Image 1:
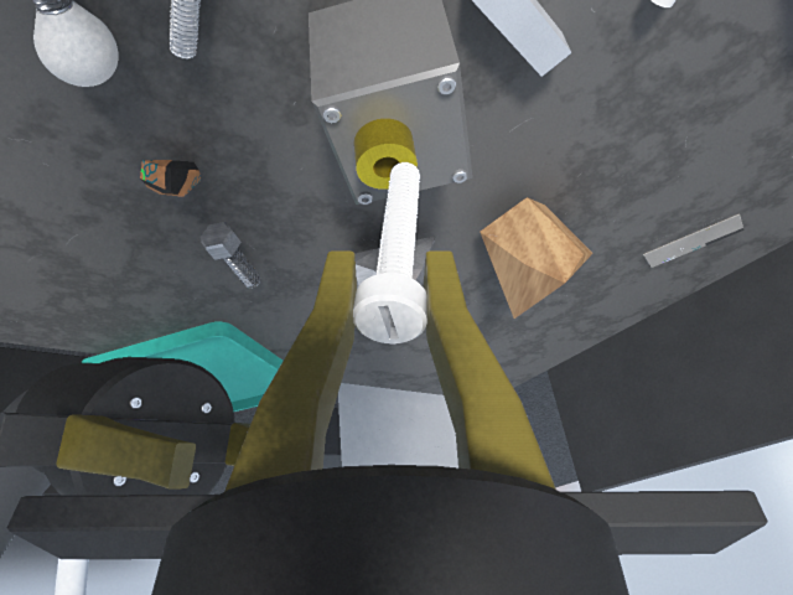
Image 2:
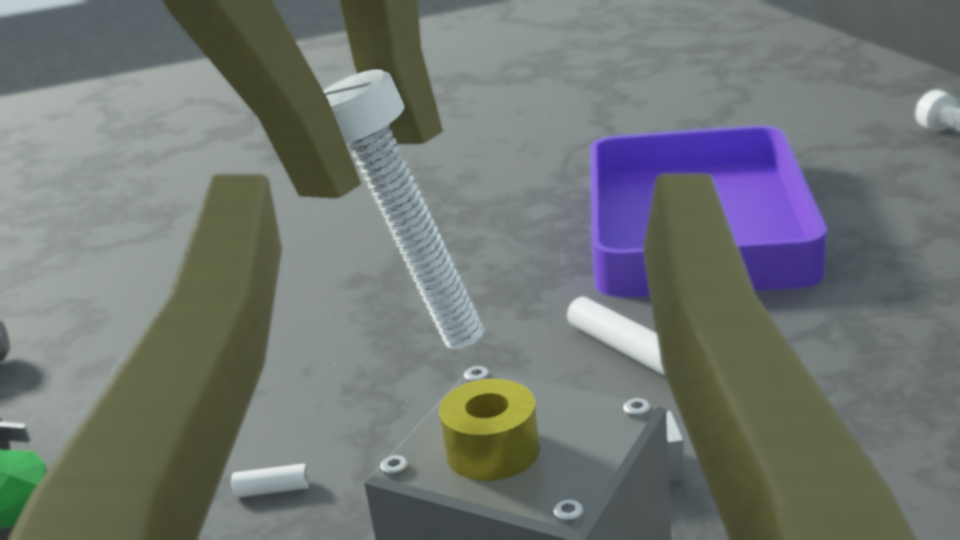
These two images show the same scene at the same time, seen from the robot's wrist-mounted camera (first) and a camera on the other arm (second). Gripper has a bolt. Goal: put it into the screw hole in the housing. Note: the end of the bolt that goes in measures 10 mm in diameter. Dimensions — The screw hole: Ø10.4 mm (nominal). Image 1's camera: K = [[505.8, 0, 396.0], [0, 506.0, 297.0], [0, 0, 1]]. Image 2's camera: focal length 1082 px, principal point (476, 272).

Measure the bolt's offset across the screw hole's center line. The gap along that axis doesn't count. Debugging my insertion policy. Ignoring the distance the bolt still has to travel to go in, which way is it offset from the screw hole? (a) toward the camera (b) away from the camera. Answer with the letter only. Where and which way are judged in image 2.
b
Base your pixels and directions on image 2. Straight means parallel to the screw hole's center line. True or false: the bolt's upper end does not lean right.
true
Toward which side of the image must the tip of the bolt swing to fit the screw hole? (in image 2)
Left
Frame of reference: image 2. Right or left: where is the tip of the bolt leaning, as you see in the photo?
right
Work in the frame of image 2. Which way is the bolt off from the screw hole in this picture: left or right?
left
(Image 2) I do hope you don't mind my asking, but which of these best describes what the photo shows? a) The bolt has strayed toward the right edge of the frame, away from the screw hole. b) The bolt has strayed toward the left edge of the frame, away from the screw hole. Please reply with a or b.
b
